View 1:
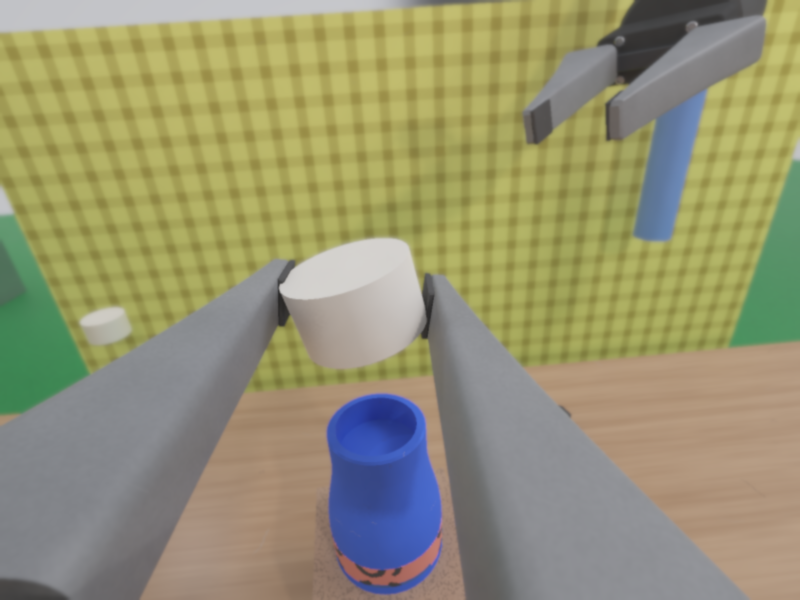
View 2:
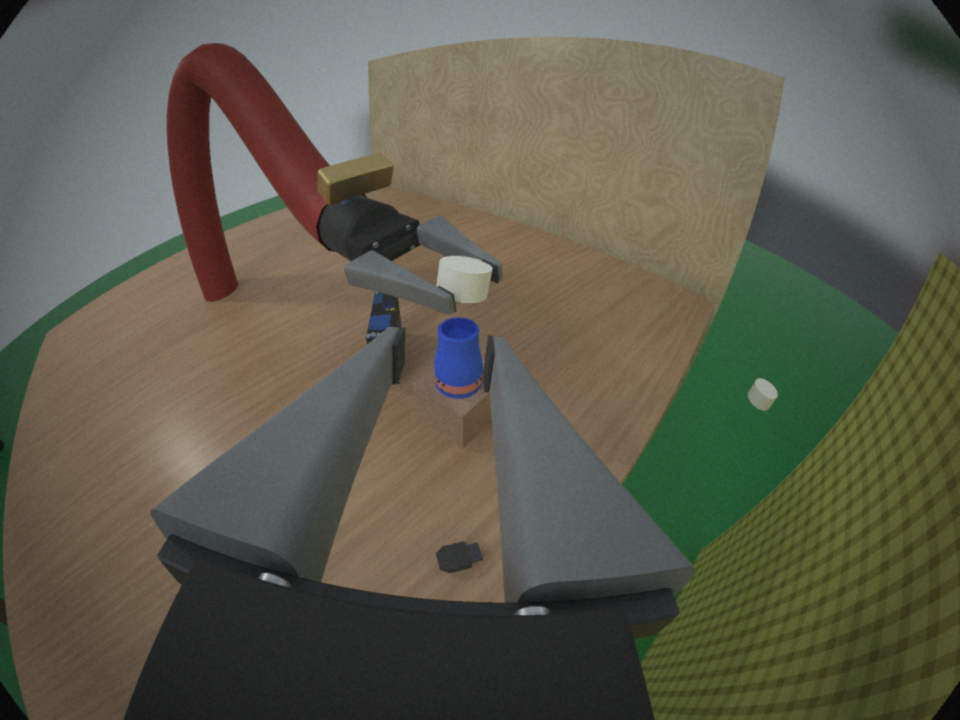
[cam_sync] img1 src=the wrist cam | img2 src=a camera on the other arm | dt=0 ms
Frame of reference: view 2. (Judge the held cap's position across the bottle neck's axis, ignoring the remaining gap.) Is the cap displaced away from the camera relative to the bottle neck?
No

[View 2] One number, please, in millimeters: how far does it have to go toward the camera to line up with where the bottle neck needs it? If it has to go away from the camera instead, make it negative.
-2.4 mm

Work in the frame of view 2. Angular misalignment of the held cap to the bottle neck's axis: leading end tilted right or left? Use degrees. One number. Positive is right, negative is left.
-8.0

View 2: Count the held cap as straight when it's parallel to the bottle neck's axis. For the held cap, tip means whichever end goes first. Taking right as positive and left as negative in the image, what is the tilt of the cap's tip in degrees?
-8.0°

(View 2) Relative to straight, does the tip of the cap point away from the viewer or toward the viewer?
toward

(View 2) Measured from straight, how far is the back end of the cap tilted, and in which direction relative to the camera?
8.1°, away from the camera

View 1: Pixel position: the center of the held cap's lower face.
(366, 330)

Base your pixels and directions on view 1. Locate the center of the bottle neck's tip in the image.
(376, 424)

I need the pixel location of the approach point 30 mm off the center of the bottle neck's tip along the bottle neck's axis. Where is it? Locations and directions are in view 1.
(367, 345)

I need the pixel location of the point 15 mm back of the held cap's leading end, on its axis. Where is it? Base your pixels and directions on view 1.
(351, 285)

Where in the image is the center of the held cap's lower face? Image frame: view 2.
(461, 292)

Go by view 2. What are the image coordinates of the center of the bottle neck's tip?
(458, 328)

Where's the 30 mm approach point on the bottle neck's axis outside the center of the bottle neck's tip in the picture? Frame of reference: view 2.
(458, 294)

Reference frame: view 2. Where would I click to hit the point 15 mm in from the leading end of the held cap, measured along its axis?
(464, 272)

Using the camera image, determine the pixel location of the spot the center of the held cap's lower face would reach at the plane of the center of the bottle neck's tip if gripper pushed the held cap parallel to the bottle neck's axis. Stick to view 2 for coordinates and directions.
(461, 330)

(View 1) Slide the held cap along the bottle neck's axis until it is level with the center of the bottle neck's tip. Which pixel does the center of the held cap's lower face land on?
(376, 417)
